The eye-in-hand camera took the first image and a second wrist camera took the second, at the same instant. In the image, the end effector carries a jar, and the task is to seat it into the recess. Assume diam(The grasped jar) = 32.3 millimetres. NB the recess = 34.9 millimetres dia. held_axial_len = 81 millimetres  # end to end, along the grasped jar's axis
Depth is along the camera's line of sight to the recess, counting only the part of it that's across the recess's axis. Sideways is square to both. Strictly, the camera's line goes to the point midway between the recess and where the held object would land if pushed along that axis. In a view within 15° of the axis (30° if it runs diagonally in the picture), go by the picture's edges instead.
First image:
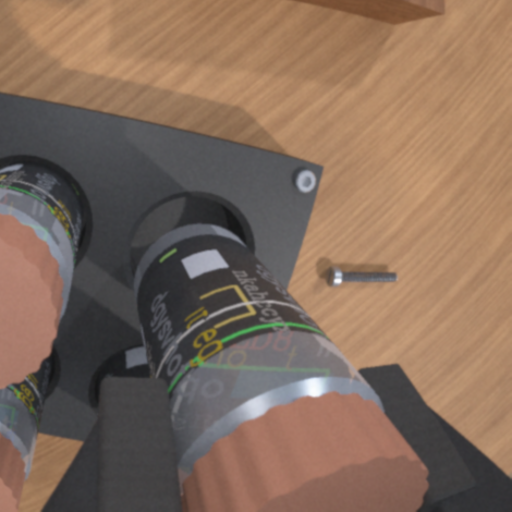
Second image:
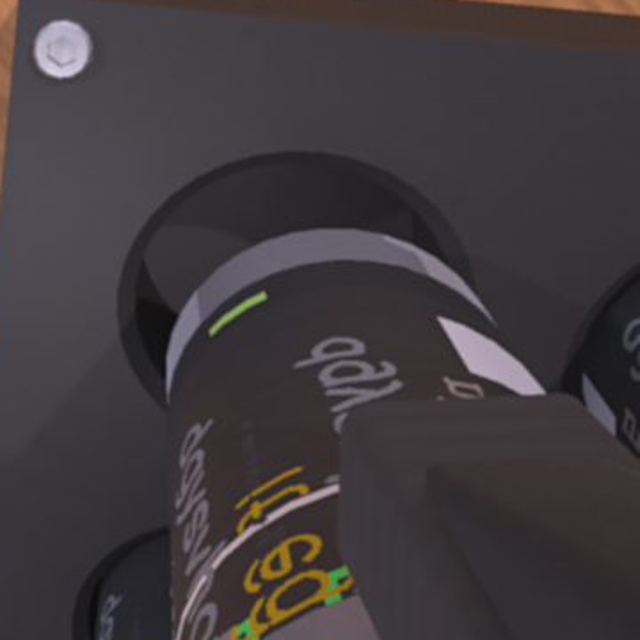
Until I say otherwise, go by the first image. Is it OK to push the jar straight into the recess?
Not yet. Move the jar 2.1 mm right and 1.6 mm closer to the camera. Then slide it straight in.
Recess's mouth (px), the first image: (191, 257)
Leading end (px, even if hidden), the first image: (193, 279)
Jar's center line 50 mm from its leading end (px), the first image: (251, 397)
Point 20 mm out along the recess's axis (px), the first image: (205, 285)
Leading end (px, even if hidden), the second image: (324, 367)
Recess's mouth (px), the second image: (289, 314)
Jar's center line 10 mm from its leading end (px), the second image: (340, 415)
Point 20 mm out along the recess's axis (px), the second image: (309, 405)
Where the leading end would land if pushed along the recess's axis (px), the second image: (312, 321)
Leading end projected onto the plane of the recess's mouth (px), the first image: (186, 265)
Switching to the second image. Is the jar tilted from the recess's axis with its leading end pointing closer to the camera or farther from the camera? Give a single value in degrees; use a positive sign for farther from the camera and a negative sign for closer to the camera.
1
